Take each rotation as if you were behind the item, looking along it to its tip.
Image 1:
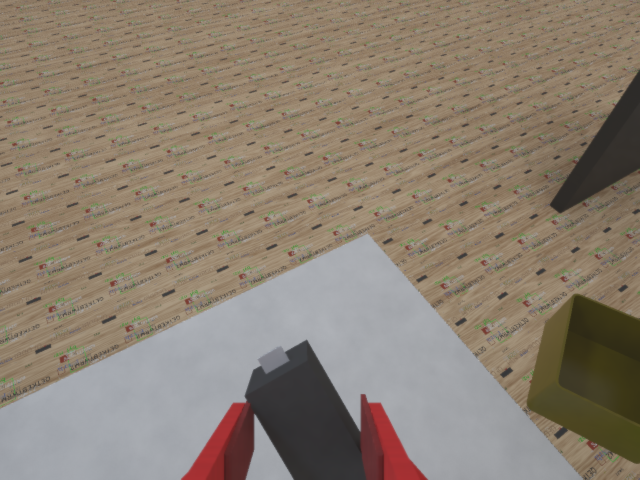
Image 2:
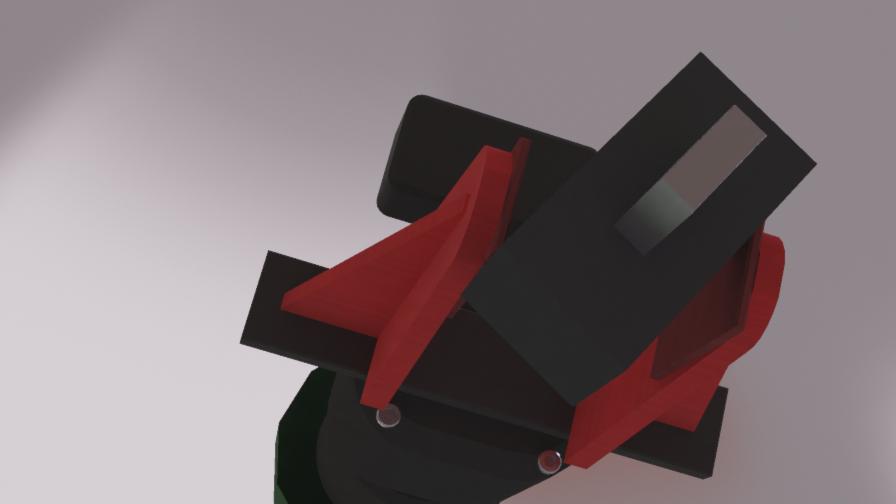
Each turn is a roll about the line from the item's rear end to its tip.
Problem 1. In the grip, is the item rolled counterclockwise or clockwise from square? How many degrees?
Counterclockwise, 29 degrees

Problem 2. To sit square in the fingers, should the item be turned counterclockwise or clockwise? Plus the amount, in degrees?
Clockwise, 29 degrees
